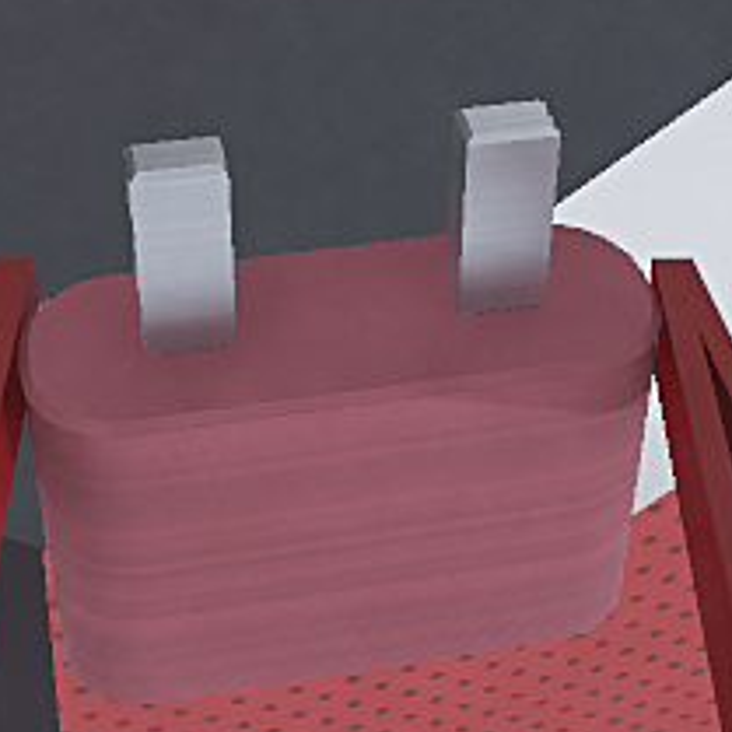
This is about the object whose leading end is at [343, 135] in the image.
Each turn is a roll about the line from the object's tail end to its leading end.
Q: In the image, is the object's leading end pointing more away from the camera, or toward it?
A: toward

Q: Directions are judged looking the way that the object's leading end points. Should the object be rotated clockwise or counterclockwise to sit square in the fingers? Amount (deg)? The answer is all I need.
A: 11 degrees counterclockwise
